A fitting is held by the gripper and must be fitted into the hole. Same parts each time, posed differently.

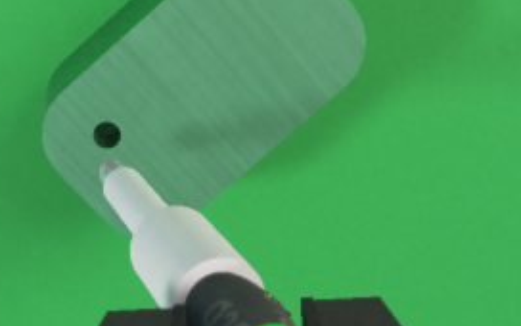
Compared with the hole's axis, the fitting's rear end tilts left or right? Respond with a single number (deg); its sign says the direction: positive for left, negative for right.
-11
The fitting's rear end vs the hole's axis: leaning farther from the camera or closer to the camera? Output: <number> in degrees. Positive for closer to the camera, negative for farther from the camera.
0

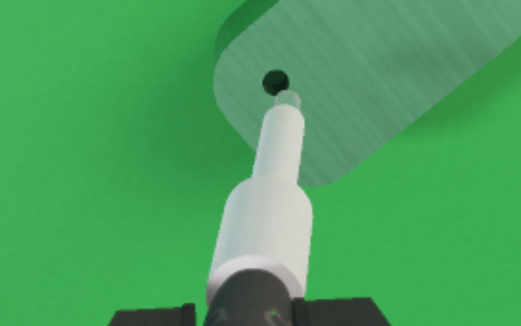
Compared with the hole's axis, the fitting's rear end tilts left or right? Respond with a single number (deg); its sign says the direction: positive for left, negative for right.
7
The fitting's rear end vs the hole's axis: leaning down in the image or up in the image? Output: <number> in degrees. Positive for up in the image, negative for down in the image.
-9

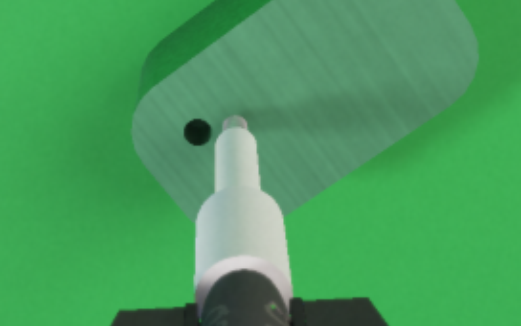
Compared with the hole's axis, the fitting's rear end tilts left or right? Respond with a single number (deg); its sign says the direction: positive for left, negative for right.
0
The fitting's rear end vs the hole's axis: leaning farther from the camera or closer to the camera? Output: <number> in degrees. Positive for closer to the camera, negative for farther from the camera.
0

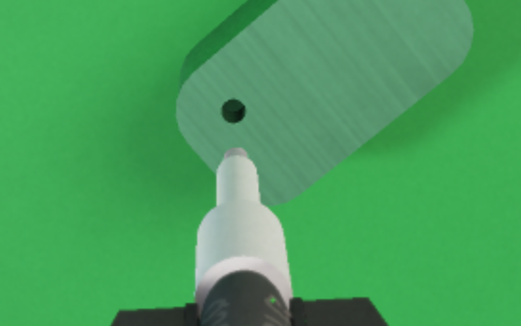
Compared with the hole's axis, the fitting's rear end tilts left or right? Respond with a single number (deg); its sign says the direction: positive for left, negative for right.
0
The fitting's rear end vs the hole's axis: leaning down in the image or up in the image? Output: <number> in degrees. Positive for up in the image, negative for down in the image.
0
